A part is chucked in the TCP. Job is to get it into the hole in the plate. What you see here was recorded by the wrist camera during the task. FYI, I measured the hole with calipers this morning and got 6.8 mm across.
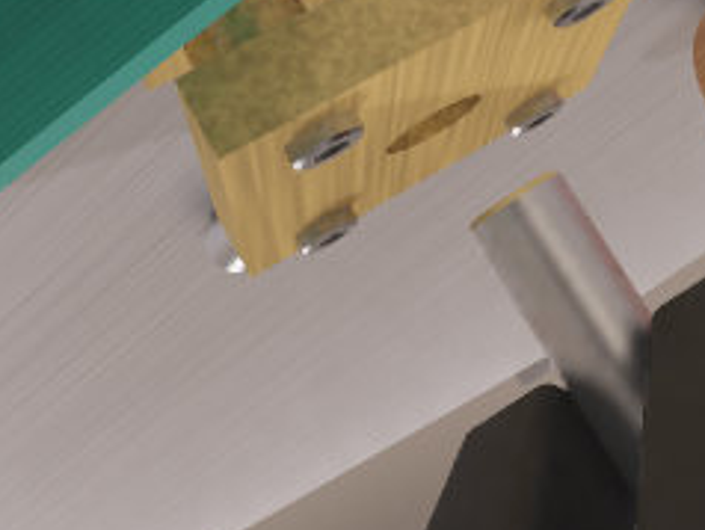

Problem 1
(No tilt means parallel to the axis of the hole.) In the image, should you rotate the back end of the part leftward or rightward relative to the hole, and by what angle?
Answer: Leftward, 2.0°

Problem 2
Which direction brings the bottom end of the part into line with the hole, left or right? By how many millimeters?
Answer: left, 1.8 mm

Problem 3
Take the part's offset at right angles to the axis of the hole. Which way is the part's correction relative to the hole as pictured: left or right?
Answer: Left

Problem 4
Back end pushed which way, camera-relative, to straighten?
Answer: Toward the camera.

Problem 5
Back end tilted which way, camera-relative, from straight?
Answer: Away from the camera.

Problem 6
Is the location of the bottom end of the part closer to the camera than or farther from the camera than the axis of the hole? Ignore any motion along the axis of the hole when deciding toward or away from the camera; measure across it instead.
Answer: closer

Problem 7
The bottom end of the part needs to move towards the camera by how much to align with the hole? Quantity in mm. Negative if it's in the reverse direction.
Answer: -2.8
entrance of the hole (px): (434, 124)
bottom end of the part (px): (511, 196)
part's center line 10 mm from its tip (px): (601, 338)
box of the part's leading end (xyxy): [470, 169, 550, 222]
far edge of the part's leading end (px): (511, 197)
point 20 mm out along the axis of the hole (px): (600, 408)
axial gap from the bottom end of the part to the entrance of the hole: 6.7 mm
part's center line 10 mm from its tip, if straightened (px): (596, 341)
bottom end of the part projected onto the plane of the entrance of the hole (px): (455, 102)
